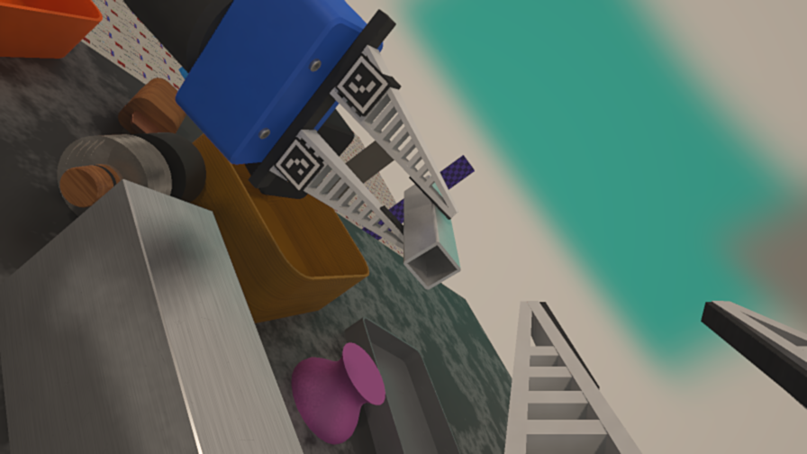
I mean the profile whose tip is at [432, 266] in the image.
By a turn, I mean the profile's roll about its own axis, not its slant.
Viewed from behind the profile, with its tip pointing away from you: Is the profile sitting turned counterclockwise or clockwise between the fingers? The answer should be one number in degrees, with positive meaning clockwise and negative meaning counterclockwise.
-12.4
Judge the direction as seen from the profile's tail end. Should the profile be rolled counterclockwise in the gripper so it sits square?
no
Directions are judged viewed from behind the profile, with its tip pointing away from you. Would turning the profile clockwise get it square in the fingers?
yes
